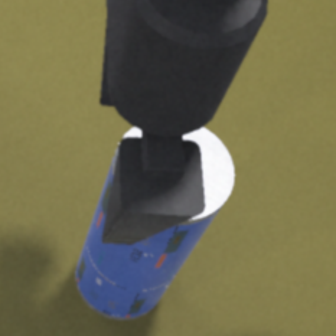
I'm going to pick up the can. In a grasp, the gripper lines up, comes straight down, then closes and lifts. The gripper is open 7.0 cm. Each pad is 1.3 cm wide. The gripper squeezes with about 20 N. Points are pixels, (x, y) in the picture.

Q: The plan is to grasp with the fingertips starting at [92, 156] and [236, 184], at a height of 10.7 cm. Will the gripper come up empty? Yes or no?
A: No
